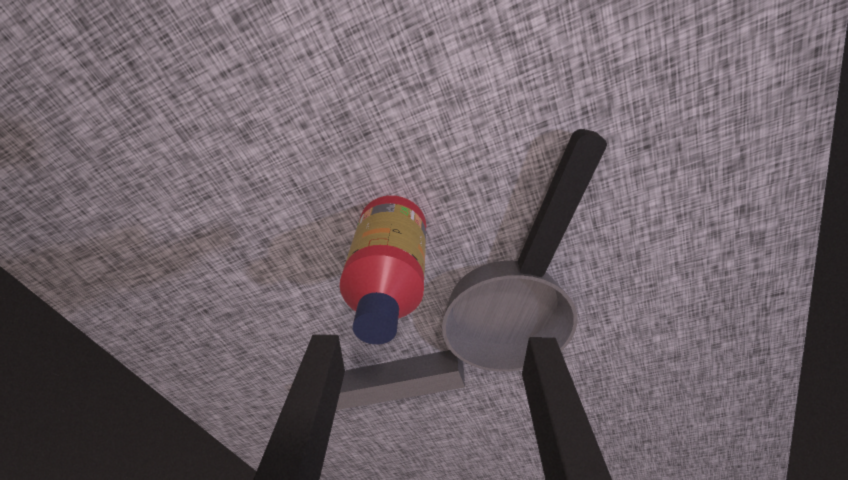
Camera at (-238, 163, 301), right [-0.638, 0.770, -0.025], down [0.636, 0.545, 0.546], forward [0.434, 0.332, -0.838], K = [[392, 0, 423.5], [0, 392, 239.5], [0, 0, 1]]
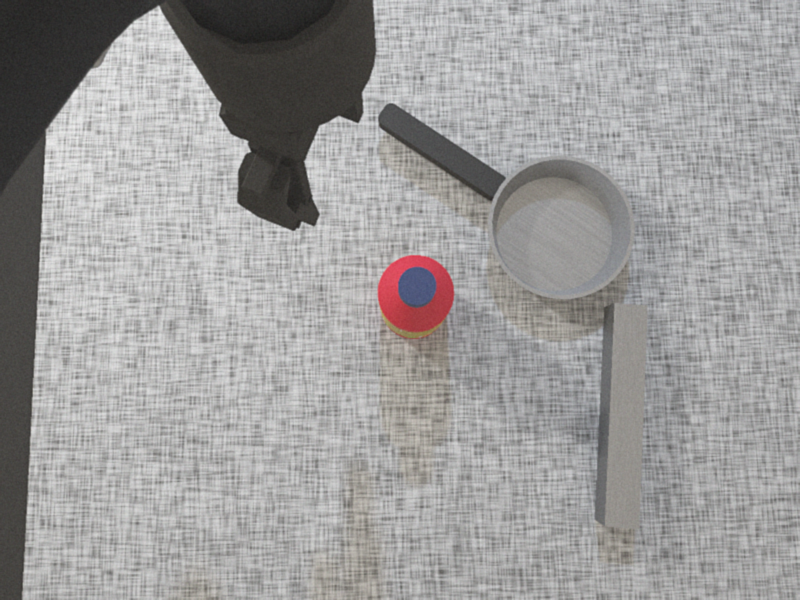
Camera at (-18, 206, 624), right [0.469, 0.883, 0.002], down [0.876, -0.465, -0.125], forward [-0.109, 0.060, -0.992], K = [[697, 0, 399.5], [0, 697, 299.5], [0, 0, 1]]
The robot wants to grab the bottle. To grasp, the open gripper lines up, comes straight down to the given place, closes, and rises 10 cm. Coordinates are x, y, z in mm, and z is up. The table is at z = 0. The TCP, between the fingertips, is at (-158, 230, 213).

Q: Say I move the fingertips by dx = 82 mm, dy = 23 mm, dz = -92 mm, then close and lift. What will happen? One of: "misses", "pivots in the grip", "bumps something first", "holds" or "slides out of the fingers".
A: holds

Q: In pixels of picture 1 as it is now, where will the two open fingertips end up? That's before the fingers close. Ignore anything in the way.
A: (330, 322) and (425, 323)

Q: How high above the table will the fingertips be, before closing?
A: 121 mm

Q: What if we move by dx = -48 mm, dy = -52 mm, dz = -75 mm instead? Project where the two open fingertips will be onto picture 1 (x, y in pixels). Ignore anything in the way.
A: (336, 84) and (490, 84)

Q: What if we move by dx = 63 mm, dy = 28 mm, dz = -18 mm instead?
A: (325, 418) and (456, 420)

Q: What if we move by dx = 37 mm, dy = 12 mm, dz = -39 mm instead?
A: (336, 339) and (466, 341)

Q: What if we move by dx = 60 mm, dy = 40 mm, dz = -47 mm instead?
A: (362, 375) and (476, 376)

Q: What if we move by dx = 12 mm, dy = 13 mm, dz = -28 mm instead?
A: (366, 330) and (513, 332)

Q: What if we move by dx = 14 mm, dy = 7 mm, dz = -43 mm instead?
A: (357, 302) and (493, 303)
